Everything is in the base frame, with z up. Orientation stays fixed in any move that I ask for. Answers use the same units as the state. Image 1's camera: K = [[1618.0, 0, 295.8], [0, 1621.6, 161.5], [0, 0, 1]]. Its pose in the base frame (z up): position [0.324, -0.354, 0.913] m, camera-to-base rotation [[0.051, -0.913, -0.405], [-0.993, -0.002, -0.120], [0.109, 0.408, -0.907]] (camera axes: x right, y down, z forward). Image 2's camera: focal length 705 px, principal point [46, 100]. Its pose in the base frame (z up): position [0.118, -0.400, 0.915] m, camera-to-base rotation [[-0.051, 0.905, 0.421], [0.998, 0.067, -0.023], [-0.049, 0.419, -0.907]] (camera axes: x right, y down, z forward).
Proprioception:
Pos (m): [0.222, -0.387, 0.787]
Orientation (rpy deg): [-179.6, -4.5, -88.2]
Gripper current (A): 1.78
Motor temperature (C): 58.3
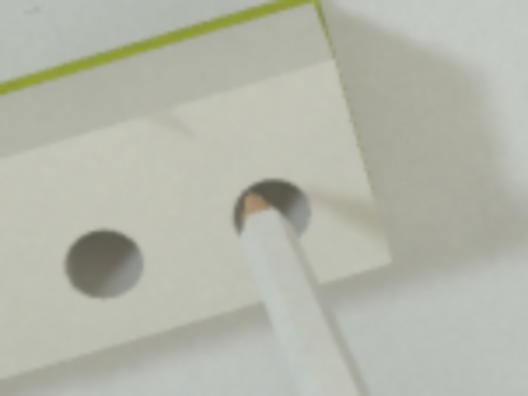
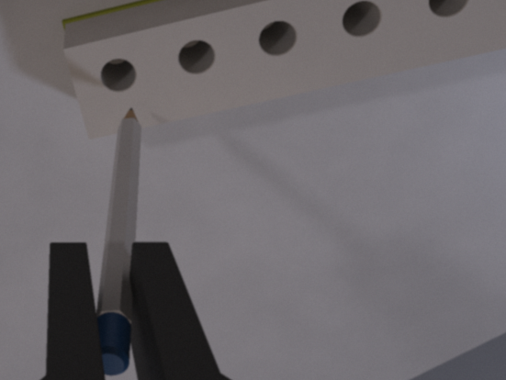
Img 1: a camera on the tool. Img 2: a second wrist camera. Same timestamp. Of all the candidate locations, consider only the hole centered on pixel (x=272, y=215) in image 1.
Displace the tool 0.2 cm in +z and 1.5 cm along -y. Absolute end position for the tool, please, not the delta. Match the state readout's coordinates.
[0.222, -0.402, 0.789]
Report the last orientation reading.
[-179.6, -4.5, -88.2]
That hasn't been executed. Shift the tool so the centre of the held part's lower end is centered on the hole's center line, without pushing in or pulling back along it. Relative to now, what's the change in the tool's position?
[-0.008, -0.005, 0.000]
